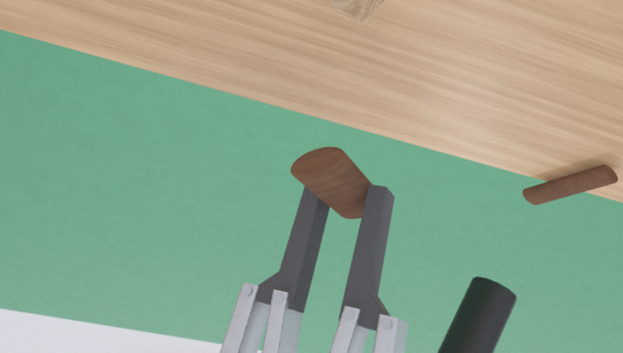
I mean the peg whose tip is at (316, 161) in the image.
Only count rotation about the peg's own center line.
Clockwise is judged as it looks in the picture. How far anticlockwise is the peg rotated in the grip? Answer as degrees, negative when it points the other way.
26
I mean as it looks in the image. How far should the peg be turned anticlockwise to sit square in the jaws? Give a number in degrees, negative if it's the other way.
-26
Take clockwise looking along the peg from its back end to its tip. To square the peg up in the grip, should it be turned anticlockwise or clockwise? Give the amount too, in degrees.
anticlockwise, 26°
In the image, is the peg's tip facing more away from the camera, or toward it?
toward
